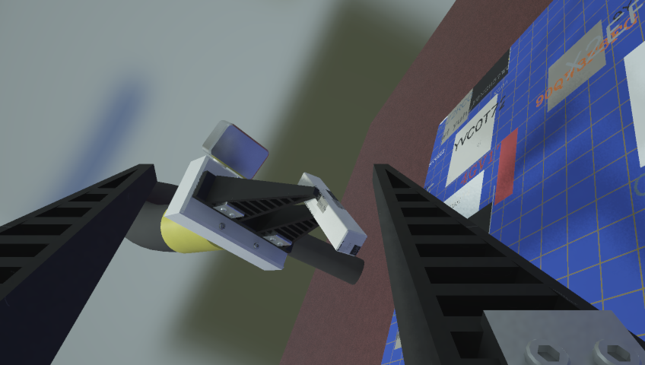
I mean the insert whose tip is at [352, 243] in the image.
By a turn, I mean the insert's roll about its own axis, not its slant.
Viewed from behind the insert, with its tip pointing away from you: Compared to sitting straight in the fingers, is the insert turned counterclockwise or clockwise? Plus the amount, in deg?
Clockwise, 15°
